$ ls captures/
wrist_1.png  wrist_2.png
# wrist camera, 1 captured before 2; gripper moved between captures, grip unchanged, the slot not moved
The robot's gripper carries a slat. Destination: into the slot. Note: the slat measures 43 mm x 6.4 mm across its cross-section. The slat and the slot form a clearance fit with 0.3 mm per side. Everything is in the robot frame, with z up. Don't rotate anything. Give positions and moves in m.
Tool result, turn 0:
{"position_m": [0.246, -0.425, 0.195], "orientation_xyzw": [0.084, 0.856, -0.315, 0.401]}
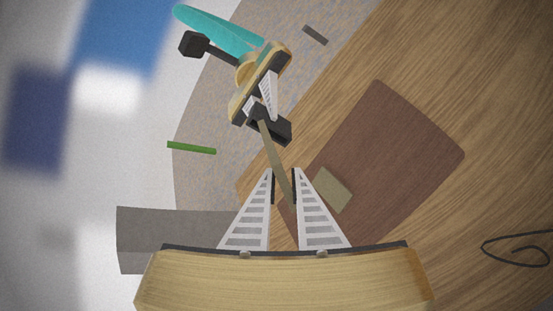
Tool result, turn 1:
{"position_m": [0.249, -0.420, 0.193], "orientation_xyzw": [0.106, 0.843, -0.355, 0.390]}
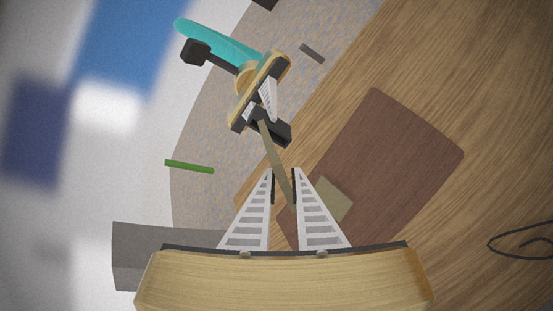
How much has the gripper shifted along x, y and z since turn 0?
[0.003, 0.005, -0.002]
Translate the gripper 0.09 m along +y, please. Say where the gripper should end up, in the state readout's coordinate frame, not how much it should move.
[0.249, -0.330, 0.193]
